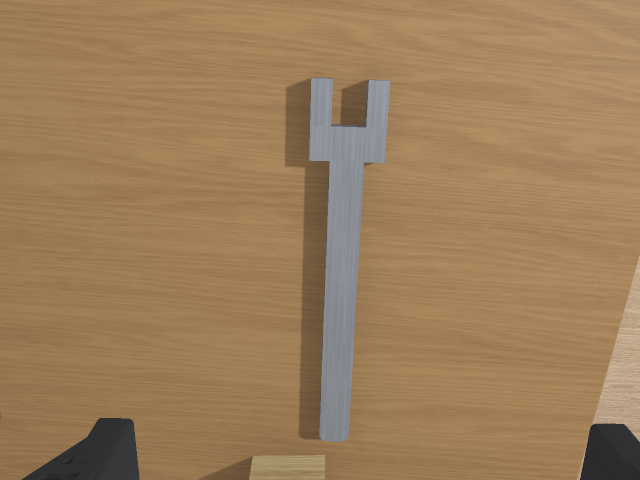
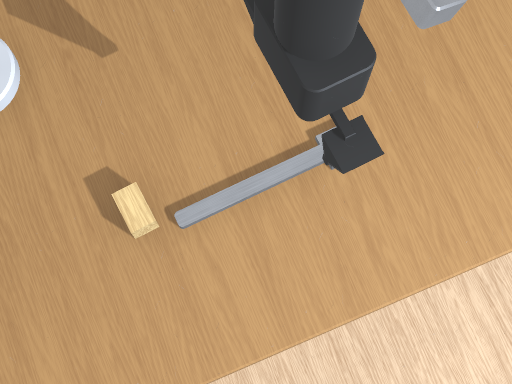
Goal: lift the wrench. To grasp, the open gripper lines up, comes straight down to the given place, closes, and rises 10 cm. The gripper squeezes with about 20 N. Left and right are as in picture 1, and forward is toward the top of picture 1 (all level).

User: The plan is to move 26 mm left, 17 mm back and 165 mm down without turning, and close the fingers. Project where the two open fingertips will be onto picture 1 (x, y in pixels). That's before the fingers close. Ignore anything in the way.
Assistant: (191, 257) and (375, 259)

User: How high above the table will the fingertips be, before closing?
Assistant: 4 mm

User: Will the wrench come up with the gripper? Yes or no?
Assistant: Yes
